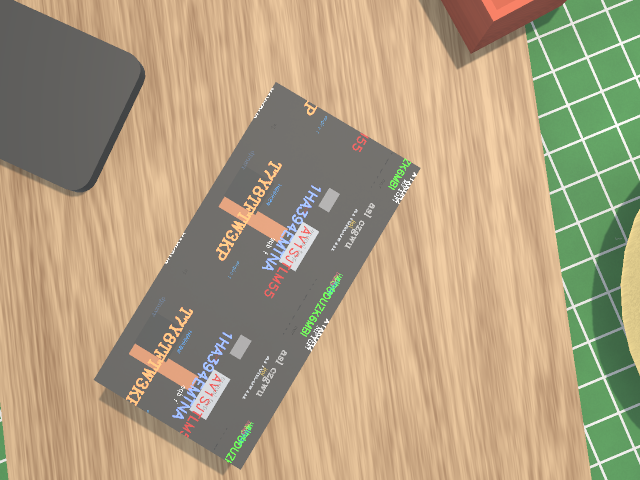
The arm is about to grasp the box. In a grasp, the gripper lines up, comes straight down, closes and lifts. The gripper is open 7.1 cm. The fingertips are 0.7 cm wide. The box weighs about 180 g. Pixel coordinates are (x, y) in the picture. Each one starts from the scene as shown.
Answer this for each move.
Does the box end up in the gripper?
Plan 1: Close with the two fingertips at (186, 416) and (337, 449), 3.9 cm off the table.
No
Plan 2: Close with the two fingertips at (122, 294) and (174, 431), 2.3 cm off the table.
No
